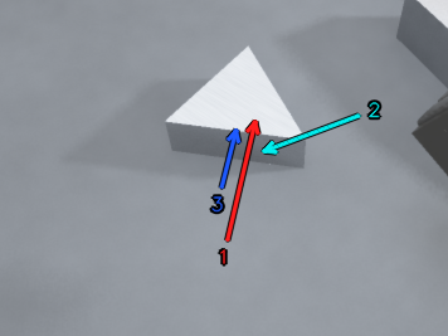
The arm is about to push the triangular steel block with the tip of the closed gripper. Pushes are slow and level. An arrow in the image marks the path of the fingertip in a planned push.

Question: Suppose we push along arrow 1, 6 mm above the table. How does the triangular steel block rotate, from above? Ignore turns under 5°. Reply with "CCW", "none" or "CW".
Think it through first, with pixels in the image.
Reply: The push goes from [227, 239] to [255, 122].
In the image, it goes mostly up.
The center of mass is at [240, 115]. Projected to the push's height, it's at [241, 121].
The push's line passes right of the center of mass.
Pushing up, right of the center of mass, turns it counterclockwise.
Answer: CCW
